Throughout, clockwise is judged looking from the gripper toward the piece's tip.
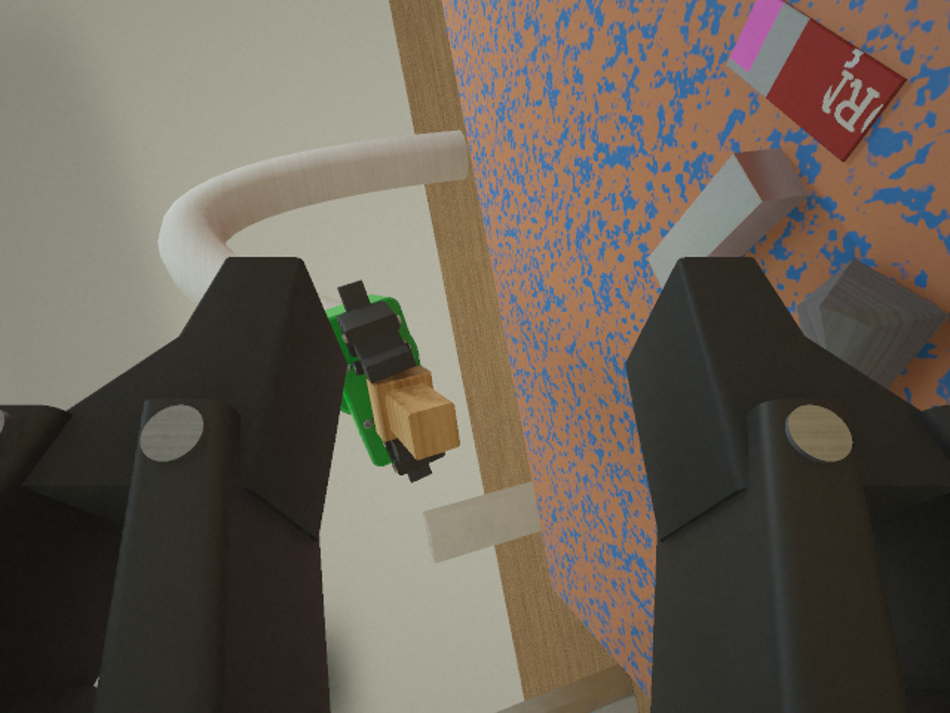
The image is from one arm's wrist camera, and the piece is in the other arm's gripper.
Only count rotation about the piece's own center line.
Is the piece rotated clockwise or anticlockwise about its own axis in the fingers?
Anticlockwise

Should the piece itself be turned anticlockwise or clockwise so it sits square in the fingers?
Clockwise
